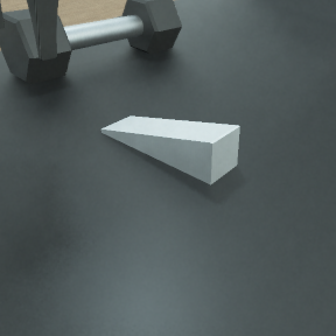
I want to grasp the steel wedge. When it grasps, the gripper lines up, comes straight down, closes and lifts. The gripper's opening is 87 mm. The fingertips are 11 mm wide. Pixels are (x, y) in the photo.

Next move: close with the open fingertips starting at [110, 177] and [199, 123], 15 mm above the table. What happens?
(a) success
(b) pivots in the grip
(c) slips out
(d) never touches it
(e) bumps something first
a
